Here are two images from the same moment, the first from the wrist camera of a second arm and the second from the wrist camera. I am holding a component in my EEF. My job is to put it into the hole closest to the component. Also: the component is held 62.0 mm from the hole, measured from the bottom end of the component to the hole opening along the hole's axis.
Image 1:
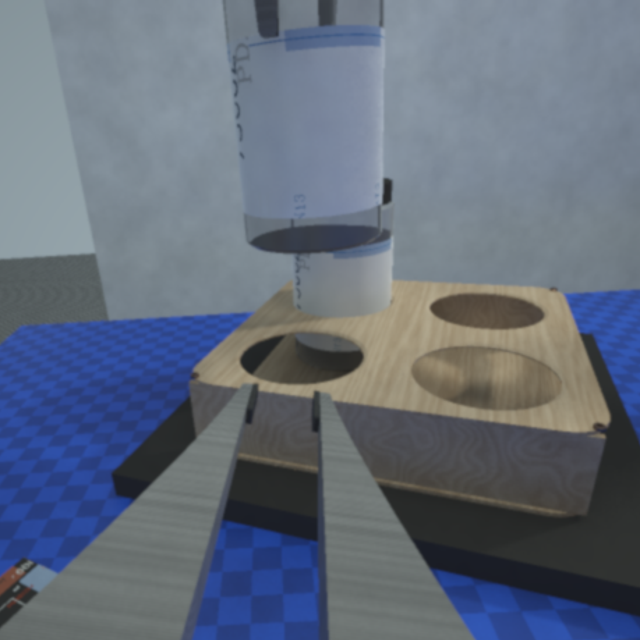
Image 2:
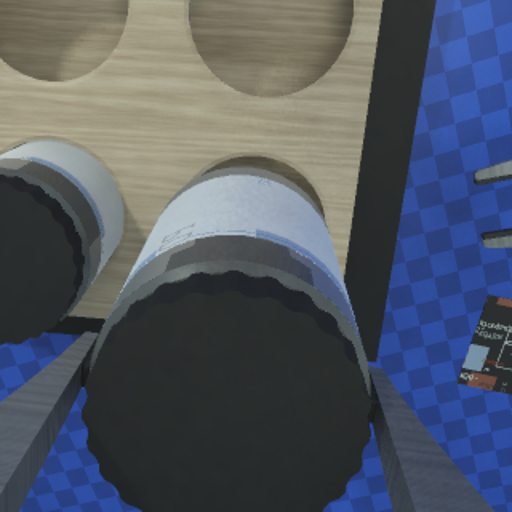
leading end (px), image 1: (313, 237)
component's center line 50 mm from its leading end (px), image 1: (308, 126)
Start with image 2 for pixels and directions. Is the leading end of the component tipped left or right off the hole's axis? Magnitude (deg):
left, 0.4°
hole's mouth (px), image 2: (251, 230)
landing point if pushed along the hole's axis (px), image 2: (245, 213)
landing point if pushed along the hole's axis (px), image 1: (315, 352)
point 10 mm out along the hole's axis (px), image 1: (300, 336)
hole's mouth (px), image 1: (301, 353)
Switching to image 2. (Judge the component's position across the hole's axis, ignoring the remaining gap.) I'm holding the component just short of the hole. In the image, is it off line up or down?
up
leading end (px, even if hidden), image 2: (240, 255)
